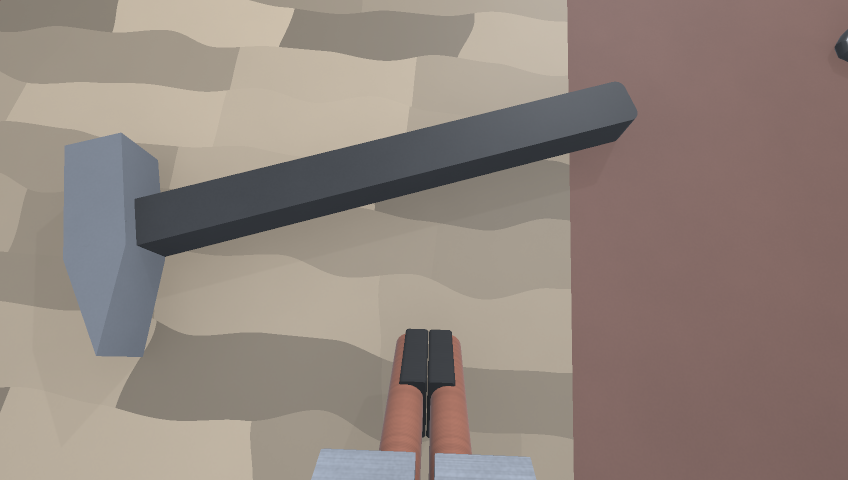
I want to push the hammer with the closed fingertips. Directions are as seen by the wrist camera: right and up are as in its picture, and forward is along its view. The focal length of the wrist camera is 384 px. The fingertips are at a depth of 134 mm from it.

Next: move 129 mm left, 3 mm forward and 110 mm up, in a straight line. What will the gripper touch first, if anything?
Nothing

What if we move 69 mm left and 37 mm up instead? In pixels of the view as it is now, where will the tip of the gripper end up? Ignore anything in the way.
(230, 249)
